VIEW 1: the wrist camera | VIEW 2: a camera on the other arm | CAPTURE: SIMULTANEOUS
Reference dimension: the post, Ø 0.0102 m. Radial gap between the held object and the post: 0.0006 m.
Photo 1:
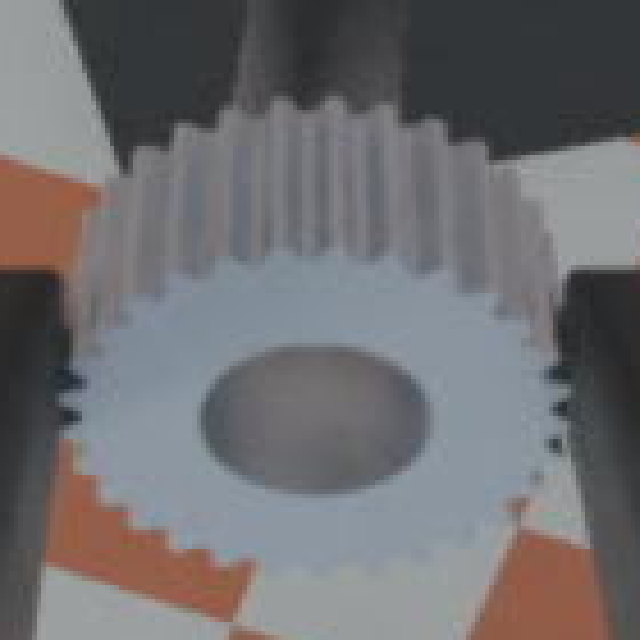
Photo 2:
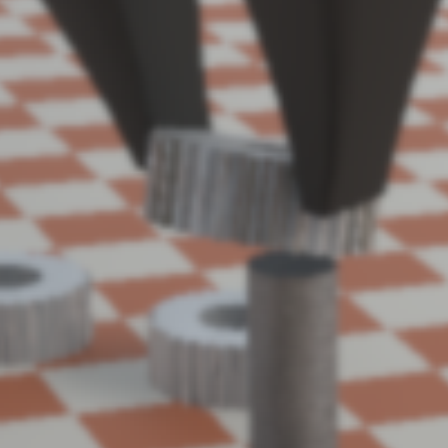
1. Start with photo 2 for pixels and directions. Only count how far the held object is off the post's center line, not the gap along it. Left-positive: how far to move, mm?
-3.6 mm

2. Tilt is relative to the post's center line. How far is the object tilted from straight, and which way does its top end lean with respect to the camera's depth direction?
11 degrees, top end away from the camera

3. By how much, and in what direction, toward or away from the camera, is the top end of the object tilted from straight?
11° away from the camera

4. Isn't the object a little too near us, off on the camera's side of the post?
Yes

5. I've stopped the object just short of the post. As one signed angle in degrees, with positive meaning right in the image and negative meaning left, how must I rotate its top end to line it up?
-8°

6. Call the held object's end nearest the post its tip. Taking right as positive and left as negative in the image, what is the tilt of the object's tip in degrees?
-8°

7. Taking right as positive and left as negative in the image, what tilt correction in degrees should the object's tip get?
8°
